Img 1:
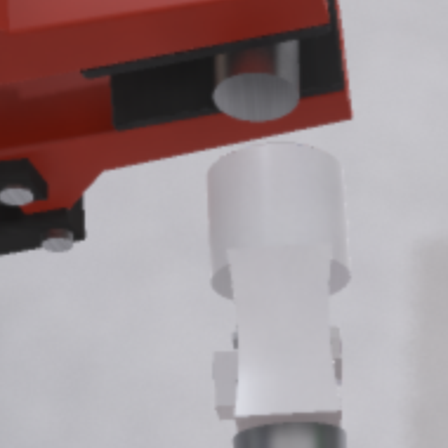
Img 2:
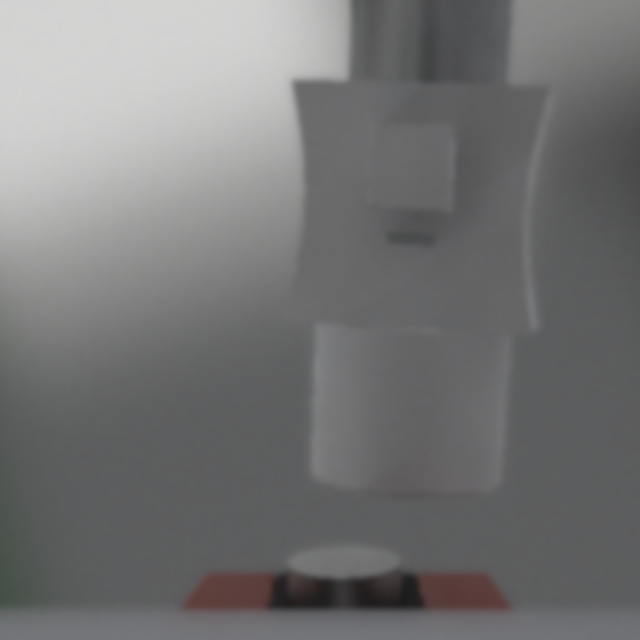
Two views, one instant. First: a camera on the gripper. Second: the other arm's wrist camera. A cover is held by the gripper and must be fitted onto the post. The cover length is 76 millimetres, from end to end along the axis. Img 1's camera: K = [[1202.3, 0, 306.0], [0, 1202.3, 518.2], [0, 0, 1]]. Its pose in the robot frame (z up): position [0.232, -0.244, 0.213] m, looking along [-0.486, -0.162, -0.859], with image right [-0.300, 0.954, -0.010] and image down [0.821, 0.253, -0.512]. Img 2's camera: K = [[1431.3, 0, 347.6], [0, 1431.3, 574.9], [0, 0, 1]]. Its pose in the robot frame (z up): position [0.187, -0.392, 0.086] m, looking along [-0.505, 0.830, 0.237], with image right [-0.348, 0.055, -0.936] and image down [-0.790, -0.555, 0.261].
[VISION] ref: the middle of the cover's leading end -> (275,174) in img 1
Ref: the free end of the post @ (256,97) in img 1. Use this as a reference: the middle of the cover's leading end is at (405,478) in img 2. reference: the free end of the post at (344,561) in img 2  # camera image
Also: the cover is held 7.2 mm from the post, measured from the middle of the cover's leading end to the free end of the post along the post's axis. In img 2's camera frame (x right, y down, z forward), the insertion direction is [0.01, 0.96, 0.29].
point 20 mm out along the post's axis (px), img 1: (256,253)
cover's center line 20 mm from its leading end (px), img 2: (418,247)
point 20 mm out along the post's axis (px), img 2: (340,335)
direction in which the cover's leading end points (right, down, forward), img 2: [-0.04, 0.97, 0.25]
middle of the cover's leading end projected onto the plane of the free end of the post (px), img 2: (405,556)
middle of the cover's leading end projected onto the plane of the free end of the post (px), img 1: (274,121)
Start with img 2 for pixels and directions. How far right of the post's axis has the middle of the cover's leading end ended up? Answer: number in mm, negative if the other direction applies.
5.5
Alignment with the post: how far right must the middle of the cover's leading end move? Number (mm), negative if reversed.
-5.5
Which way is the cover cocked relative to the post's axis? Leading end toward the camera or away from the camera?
toward
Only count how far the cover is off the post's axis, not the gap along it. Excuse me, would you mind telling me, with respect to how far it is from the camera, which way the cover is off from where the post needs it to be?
Too far from the camera
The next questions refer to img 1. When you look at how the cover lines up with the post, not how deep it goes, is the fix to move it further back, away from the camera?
No
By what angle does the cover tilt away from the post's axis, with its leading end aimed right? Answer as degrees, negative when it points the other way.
-3
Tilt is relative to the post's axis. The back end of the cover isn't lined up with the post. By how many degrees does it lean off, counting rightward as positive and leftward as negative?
+3°
